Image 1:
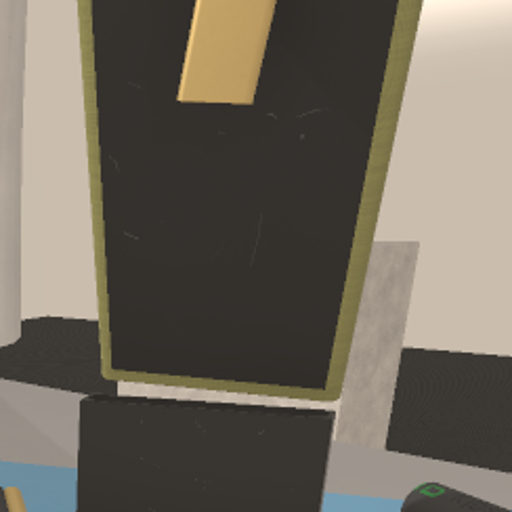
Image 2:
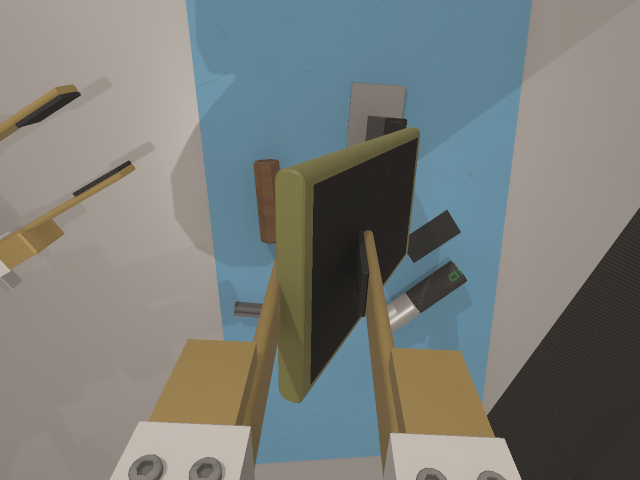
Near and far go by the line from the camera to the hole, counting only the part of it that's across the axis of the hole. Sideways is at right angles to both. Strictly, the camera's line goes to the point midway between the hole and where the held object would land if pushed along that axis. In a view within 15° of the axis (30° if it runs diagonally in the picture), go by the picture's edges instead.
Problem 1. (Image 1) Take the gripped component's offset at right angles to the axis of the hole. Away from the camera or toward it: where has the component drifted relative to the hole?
Away from it
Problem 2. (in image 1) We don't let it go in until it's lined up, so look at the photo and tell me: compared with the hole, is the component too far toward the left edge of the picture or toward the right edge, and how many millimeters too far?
Toward the right edge, 3.5 mm
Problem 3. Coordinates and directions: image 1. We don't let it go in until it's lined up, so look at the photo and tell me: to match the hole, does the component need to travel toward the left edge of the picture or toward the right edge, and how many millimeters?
Toward the left edge, 3.5 mm
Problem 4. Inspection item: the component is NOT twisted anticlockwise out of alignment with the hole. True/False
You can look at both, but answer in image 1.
False
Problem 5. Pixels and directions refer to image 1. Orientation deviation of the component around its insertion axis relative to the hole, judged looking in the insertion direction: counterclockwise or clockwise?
counterclockwise
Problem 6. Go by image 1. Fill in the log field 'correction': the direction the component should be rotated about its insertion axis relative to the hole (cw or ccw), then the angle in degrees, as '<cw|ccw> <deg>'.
cw 2
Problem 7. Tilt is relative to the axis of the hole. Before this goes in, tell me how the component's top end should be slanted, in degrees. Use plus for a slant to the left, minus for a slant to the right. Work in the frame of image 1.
-2°
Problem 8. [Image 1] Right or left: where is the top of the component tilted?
left
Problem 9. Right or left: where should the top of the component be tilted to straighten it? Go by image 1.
right
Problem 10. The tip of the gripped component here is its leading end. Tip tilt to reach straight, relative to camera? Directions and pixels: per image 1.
29° toward the camera.
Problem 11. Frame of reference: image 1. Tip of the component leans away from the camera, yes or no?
Yes
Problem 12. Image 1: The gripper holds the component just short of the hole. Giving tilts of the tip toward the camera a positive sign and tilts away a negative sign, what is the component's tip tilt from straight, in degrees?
-29°
